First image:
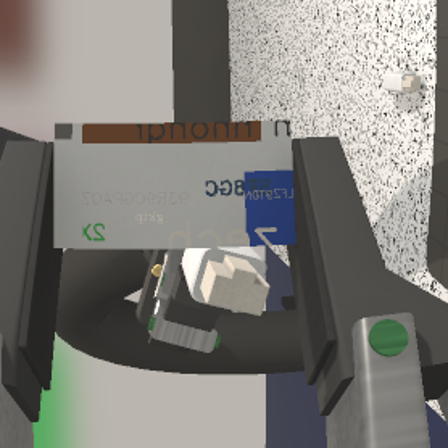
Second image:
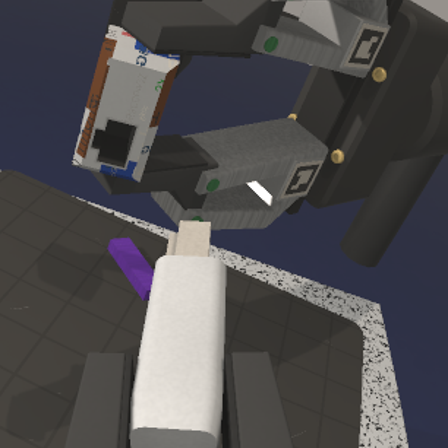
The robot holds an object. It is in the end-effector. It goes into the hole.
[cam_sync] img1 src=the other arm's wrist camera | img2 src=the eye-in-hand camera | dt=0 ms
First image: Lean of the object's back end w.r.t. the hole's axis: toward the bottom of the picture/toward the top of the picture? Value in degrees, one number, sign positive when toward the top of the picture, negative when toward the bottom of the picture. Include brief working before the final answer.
Tip at (238, 295)
50 mm back along its center line: (212, 253)
If it were straight, that would be at (220, 269)
The difference has a component of 16.4 px toward the top of the picture
At about 3.5 px/mm, that's 16.4 / 3.5 = 4.7 mm
Its back end leans asin(4.7 / 50) = 5° that way, so its tip points toward the bottom of the picture
So: 5
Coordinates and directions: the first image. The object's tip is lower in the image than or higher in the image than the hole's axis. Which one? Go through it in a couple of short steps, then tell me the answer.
Tip at (238, 295), hole at (212, 189)
Gap along the axis ≈ 23.0 mm
Pushed straight in, it lands at (252, 314)
Its miss has a component of 125.7 px toward the bottom of the picture
Scale that way ≈ 5.9 px/mm
Offset = 125.7 / 5.9 = 21.3 mm
So: lower
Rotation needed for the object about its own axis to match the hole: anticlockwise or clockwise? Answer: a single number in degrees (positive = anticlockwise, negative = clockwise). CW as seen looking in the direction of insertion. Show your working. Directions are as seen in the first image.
Across its tip, its midline runs from (232, 315) to (244, 275)
Matched to the hole, that would run from (238, 315) to (238, 274)
So it's rolled about 17° anticlockwise
So: -17
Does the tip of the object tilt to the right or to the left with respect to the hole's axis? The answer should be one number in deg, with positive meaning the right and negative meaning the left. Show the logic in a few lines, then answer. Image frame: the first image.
Tip at (238, 295)
50 mm back along its center line: (212, 253)
If it were straight, that would be at (220, 269)
The difference has a component of 7.9 px to the left
At about 3.6 px/mm, that's 7.9 / 3.6 = 2.2 mm
Its back end leans asin(2.2 / 50) = 3° that way, so its tip points to the right
So: 3
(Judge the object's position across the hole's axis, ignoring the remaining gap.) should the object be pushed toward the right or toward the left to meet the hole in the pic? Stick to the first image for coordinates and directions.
toward the left
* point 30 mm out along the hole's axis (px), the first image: (204, 192)
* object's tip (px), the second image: (194, 242)
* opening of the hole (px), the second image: (116, 143)
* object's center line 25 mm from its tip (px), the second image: (187, 319)
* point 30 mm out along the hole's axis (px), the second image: (102, 217)
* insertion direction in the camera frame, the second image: [-0.02, -0.61, 0.79]
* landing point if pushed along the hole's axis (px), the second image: (193, 185)
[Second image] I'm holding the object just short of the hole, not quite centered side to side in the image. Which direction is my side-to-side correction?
Leftward.
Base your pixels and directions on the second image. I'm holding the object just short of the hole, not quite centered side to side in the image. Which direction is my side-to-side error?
Rightward.
